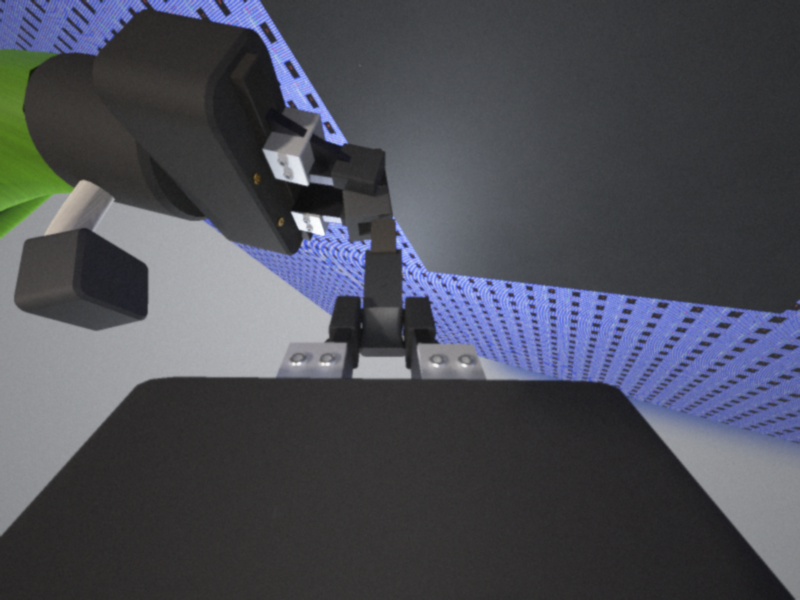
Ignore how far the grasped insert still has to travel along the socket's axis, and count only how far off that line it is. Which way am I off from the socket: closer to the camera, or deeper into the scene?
Closer to the camera.

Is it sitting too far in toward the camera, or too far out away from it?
Too far in toward the camera

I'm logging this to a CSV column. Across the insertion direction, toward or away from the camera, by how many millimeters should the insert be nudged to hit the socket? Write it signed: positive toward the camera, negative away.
-4.7

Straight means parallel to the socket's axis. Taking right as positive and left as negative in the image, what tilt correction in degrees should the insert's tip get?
-8°

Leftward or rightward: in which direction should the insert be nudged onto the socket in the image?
Leftward

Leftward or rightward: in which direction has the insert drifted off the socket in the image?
Rightward

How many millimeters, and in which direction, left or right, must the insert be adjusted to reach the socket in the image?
7.0 mm, left

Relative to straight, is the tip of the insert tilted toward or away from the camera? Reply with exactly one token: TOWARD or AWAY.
AWAY

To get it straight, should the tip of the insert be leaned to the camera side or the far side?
Lean it 2° to the camera side.

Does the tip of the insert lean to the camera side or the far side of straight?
It leans to the far side, by 2°.
